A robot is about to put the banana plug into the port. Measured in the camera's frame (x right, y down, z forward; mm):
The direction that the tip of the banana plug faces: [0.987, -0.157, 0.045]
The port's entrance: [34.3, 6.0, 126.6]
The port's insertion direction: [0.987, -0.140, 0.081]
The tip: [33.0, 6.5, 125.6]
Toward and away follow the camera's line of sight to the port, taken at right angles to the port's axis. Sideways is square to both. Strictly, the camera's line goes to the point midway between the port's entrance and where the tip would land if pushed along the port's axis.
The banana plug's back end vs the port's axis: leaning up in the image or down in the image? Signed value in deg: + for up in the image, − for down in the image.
-1

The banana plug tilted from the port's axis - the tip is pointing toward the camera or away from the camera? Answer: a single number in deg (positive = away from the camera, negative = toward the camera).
-2

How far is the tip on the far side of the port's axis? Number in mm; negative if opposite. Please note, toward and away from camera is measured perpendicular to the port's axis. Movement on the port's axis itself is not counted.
-1

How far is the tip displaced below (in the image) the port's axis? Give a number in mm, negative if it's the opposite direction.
0
